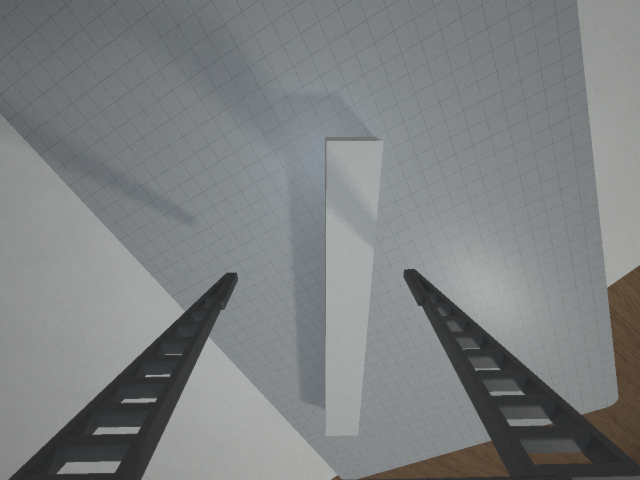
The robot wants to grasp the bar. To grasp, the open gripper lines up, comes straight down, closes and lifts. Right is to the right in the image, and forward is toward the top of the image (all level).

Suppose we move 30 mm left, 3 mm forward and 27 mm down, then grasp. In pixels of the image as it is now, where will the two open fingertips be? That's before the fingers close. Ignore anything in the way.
[206, 253] and [354, 250]

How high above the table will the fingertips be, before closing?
7 mm

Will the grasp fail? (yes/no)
yes
